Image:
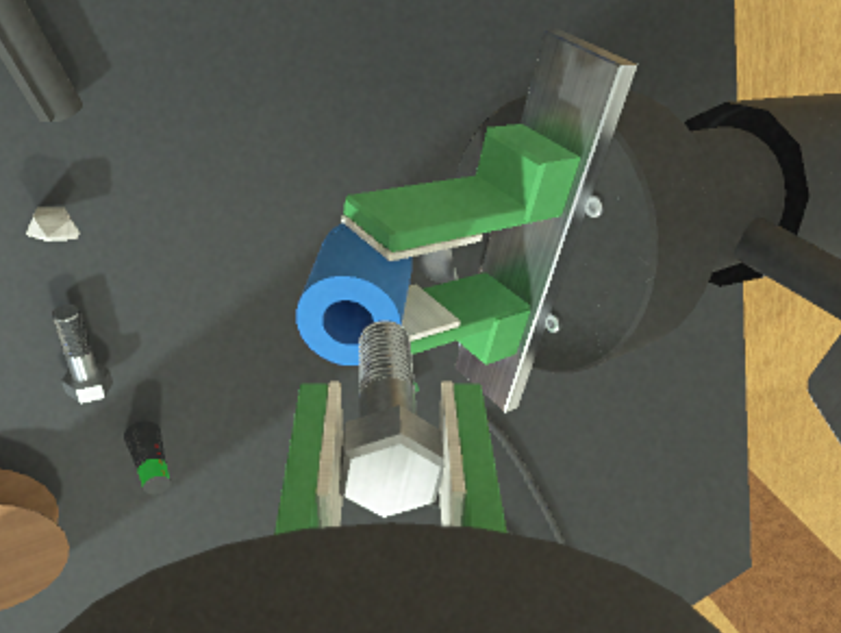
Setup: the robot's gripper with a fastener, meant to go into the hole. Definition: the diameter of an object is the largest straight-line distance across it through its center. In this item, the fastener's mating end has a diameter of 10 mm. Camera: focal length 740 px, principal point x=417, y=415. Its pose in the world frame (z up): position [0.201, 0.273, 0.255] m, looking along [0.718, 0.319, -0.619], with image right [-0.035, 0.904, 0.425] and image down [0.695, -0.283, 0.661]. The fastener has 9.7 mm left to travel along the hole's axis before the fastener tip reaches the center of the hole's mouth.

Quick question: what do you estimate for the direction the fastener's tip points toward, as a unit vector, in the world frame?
[0.11, 0.37, -0.92]
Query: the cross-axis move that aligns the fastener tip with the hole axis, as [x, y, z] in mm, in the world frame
[3.0, -7.6, -4.1]
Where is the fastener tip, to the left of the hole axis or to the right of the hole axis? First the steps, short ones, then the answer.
Tip at x=384, y=340, hole at x=348, y=323
Gap along the axis ≈ 9.7 mm
Pushed straight in, it lands at x=390, y=314
Its miss has a component of 38.4 px to the right
Scale that way ≈ 4.9 px/mm
Offset = 38.4 / 4.9 = 7.8 mm
=> right
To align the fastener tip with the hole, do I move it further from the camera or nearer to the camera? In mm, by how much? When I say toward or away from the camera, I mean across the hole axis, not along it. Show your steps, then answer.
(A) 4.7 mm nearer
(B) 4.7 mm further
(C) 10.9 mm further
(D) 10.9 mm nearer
Tip at x=384, y=340, hole at x=348, y=323
Gap along the axis ≈ 9.7 mm
Pushed straight in, it lands at x=390, y=314
Its miss has a component of 19.2 px nearer to the camera
Scale that way ≈ 4.11 px/mm
Offset = 19.2 / 4.11 = 4.7 mm
=> B
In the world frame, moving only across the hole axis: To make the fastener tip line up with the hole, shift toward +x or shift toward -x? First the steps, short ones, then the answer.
Move to the right ≈ -7.8 mm, along [0.20, 0.83, 0.51]
Move further from the camera ≈ 4.7 mm, along [0.97, -0.23, -0.01]
x: -7.8 × 0.2 + 4.7 × 0.97 = 3.0 mm
=> +x
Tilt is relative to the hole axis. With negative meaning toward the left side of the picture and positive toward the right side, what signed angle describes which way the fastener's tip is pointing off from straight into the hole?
-8°
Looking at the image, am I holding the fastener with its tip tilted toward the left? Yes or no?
Yes
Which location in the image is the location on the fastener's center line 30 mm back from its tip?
x=390, y=444
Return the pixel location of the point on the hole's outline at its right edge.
x=373, y=329
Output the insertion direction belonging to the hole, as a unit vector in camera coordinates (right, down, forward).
[0.08, -0.64, 0.77]
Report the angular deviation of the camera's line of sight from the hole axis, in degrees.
34°
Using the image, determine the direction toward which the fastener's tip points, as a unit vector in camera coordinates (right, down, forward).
[-0.06, -0.64, 0.77]
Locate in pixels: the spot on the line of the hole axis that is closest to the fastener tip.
x=340, y=349
